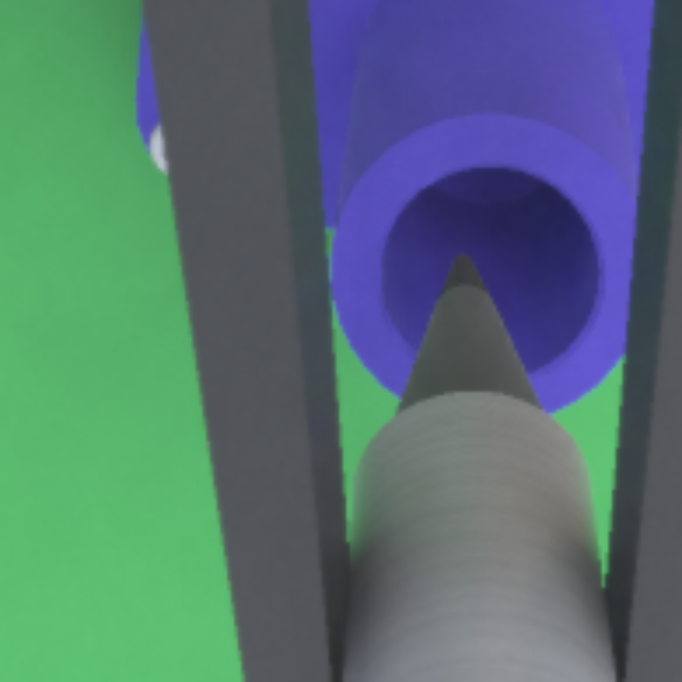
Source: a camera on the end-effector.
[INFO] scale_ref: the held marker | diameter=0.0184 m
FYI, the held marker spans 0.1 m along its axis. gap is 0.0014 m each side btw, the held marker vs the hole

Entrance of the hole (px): (489, 282)
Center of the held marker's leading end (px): (463, 263)
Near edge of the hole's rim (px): (491, 169)
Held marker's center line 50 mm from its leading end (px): (476, 602)
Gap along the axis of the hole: 4.8 mm
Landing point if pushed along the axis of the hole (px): (463, 239)
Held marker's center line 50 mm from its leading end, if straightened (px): (456, 601)
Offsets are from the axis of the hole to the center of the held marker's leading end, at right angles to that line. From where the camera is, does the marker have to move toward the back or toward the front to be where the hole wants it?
back
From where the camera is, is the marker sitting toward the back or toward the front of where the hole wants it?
front
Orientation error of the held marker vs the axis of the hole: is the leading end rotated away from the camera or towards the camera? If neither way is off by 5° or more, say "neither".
neither
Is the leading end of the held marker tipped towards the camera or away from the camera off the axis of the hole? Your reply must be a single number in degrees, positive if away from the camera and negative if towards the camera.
0
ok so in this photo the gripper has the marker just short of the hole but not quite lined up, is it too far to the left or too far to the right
too far to the left
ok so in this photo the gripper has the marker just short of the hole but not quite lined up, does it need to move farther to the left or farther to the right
farther to the right
